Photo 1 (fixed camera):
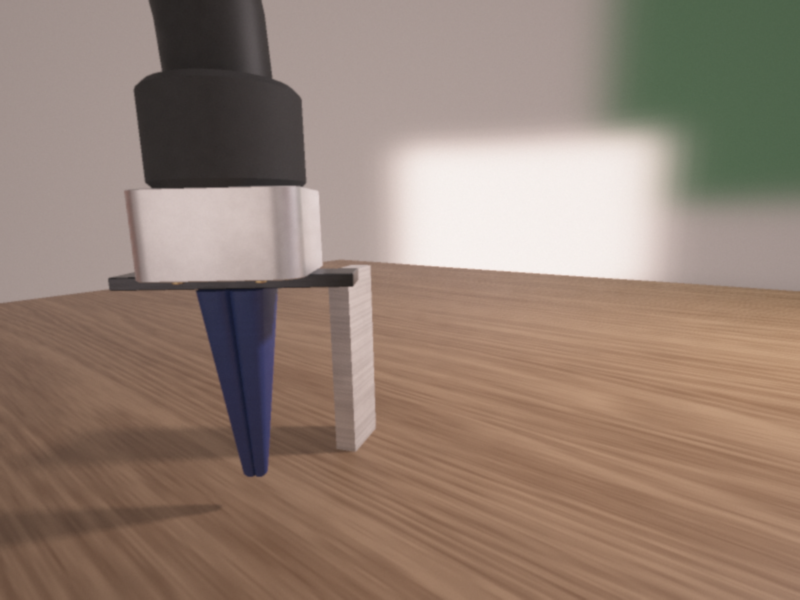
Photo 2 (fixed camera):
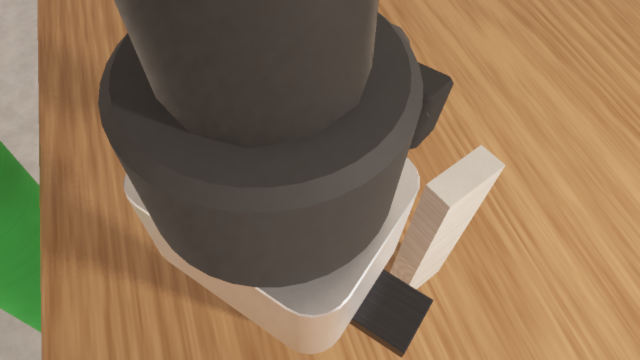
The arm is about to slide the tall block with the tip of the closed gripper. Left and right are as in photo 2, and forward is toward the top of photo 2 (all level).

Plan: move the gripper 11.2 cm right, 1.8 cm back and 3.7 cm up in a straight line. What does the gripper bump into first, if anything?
Nothing
